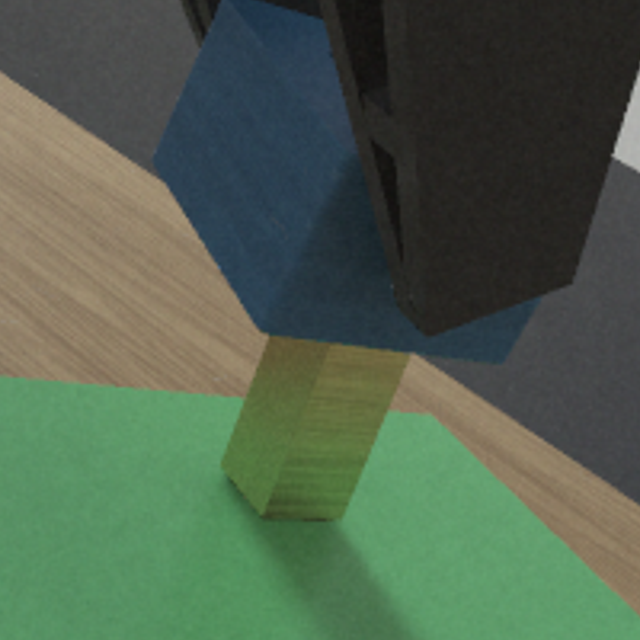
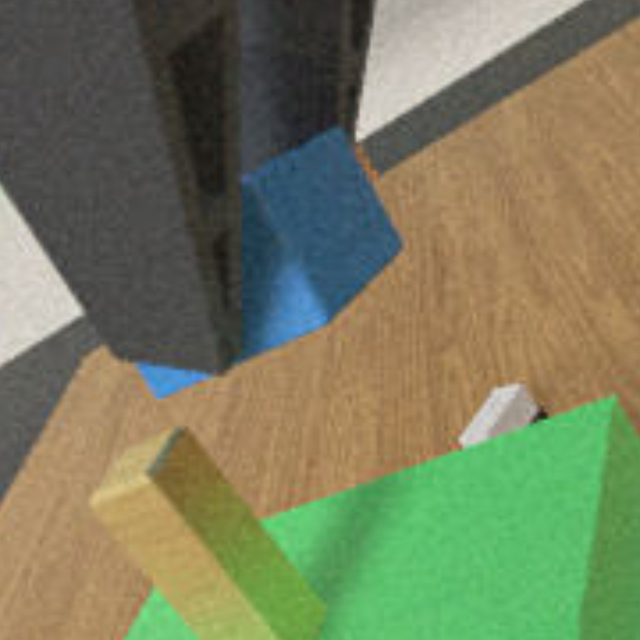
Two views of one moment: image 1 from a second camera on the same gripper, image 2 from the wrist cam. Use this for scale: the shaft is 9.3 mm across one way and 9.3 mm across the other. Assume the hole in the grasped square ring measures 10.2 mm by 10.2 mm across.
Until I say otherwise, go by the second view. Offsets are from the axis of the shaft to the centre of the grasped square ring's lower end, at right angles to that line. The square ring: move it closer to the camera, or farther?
Closer

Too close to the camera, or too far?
Too far.

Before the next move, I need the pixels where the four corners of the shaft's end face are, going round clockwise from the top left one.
(123, 450), (175, 428), (145, 473), (91, 495)

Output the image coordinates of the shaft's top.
(134, 461)

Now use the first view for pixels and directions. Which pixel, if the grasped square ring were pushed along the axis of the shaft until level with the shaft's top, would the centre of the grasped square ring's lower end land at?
(319, 285)

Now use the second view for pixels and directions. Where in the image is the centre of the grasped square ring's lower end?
(285, 321)

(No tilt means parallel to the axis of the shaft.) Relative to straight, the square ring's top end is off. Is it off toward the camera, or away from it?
away

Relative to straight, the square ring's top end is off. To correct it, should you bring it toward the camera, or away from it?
toward

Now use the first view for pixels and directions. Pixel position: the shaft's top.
(384, 234)

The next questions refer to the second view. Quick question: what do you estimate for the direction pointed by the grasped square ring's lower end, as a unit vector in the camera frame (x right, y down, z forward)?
[0.48, 0.84, 0.24]

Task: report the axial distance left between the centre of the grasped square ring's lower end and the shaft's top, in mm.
1.9 mm

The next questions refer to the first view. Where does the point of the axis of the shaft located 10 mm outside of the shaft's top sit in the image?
(424, 135)

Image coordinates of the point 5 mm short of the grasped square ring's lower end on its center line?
(354, 211)

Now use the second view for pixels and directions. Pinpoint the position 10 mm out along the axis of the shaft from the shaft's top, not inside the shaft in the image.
(74, 387)

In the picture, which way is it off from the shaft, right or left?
right

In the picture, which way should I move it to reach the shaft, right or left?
left

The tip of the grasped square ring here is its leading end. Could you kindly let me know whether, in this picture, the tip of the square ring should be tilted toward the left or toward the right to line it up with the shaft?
The tip should be tilted toward the right.

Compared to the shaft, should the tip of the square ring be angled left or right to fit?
Right.

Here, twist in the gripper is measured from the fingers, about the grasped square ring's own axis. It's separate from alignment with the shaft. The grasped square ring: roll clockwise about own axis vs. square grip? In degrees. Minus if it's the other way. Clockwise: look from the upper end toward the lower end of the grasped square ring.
-3

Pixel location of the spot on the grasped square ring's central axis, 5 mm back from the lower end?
(261, 281)

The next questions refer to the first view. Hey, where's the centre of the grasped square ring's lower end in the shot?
(328, 263)

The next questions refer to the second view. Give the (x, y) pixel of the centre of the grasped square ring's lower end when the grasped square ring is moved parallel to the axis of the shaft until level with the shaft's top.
(294, 335)

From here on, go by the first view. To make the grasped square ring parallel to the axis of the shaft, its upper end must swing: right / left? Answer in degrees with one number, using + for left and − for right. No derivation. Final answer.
5
